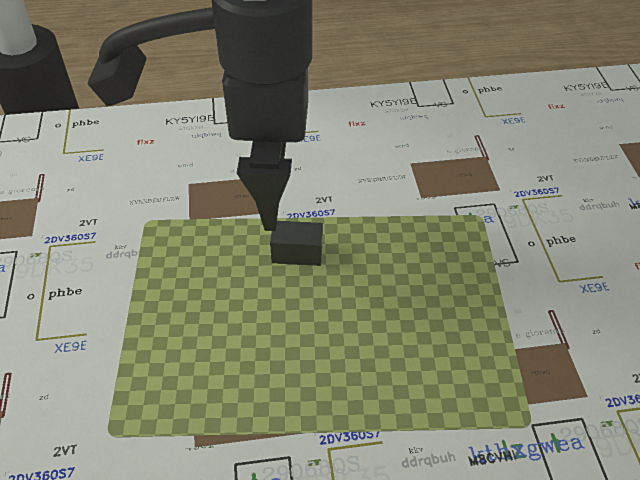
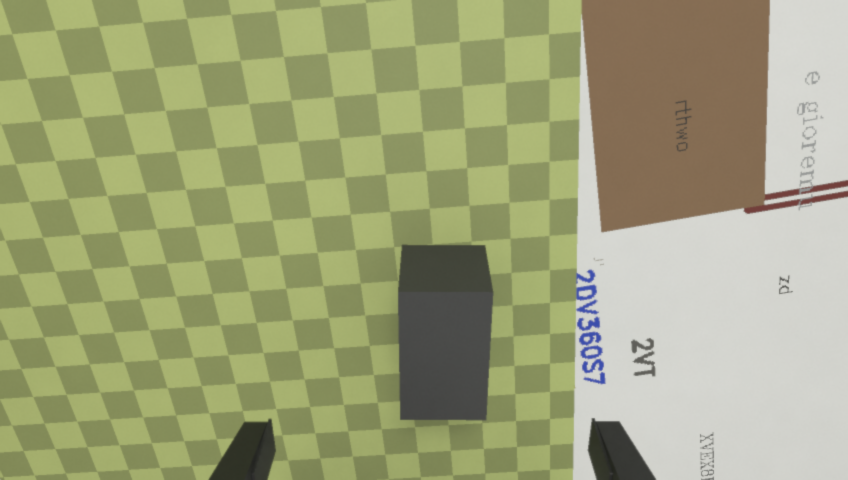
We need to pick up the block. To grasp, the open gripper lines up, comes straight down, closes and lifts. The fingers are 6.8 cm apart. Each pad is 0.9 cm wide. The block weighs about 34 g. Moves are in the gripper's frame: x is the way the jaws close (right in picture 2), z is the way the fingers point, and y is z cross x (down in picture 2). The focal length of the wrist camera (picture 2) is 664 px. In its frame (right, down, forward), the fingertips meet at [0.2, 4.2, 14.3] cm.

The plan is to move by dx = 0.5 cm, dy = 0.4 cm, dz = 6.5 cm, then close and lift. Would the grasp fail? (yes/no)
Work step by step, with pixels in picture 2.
Open fingertips: [337, 296] and [559, 295]
Their height above the table: 1.7 cm
Way in: clear.
The fingers overlap it by 1.3 cm from their tips.
Width at the pads: 2.6 cm
Once gripped, the pads press on it head-on.
Weight: about 34 g
Center of mass: [443, 331], 1.4 cm horizontally from the middle of where it's gripped
The pads can hold that.
Answer: no
